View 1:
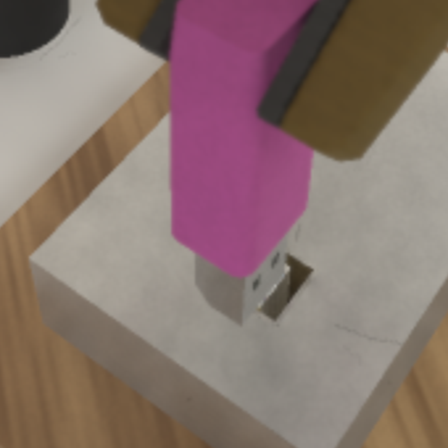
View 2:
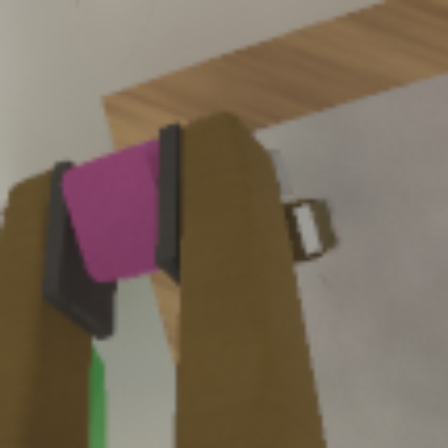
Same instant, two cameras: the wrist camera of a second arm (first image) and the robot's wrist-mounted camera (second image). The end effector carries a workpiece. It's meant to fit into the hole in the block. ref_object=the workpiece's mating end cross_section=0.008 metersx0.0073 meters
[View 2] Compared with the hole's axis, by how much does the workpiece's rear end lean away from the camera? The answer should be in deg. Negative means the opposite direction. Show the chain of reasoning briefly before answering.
If it were straight, the workpiece would be seen about 20° from end-on
It's seen about 19° from end-on
Its rear end leans 20 - 19 = 1° toward the camera, so its tip points away from the camera
Final answer: -1

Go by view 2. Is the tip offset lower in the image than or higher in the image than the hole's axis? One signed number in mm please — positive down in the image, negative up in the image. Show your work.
Tip at [261, 178], hole at [305, 229]
Gap along the axis ≈ 10.2 mm
Pushed straight in, it lands at [288, 177]
Its miss has a component of 54.2 px up in the image
Scale that way ≈ 7.41 px/mm
Offset = 54.2 / 7.41 = 7.3 mm
Final answer: -7.3

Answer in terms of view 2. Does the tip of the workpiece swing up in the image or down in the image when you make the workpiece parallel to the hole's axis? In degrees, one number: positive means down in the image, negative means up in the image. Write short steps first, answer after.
Tip at [261, 178]
30 mm back along its center line: [172, 201]
If it were straight, that would be at [161, 185]
The difference has a component of 17.4 px down in the image
At about 9.47 px/mm, that's 17.4 / 9.47 = 1.8 mm
Its rear end leans asin(1.8 / 30) = 3° that way, so its tip points up in the image
Final answer: 3

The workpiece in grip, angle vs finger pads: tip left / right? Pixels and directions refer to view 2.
Left

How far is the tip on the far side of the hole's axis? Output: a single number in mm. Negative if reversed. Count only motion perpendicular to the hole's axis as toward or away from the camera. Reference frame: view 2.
1.6

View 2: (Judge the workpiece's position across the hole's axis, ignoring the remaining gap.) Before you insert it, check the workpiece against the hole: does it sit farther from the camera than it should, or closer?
Farther
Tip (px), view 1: [236, 284]
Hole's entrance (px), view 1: [268, 278]
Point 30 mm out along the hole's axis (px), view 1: [278, 131]
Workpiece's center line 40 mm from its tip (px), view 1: [251, 29]
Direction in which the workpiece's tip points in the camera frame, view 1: [-0.07, 0.75, 0.66]
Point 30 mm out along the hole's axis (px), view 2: [220, 245]
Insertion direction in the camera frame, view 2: [0.36, -0.15, 0.92]
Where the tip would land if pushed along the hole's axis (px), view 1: [235, 327]
